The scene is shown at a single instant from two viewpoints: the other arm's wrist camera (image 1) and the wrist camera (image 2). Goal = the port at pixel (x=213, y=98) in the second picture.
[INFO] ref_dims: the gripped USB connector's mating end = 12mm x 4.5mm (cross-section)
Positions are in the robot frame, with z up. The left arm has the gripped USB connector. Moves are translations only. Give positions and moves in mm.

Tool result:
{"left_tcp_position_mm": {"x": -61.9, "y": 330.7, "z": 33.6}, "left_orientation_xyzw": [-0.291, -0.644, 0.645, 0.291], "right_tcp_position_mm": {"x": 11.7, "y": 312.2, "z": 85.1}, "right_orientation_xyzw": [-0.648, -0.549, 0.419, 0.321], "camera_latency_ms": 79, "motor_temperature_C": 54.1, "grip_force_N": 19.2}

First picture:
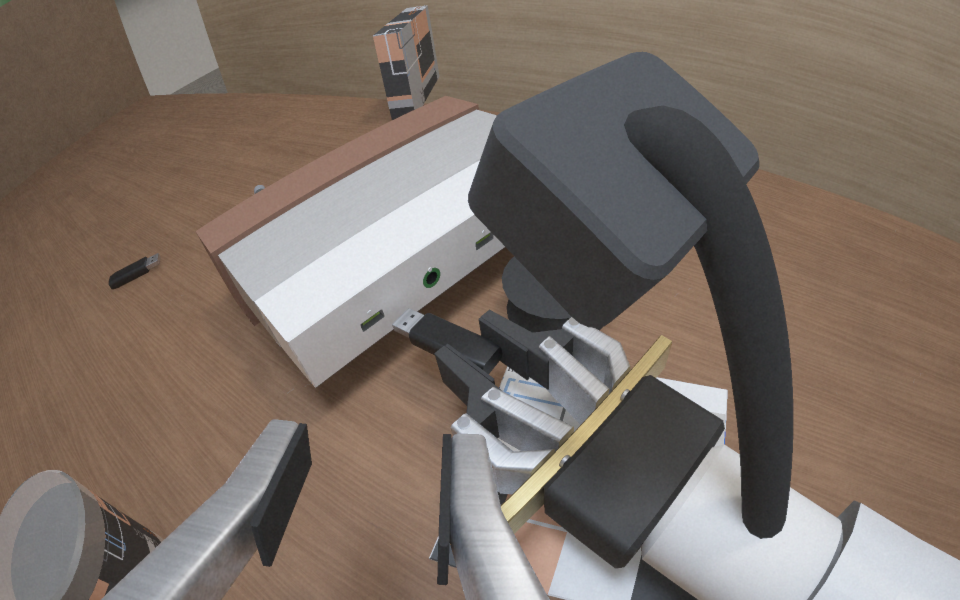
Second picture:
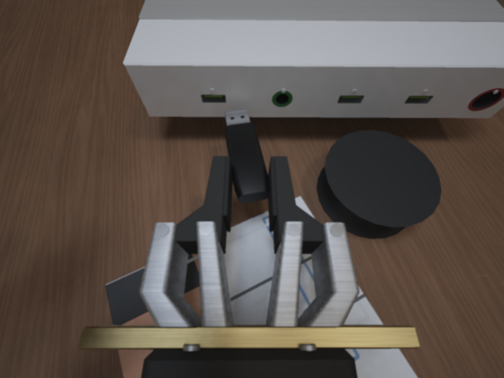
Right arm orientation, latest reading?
[-0.648, -0.549, 0.419, 0.321]
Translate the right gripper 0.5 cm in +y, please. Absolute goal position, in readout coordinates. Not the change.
{"x": 11.7, "y": 317.2, "z": 85.1}
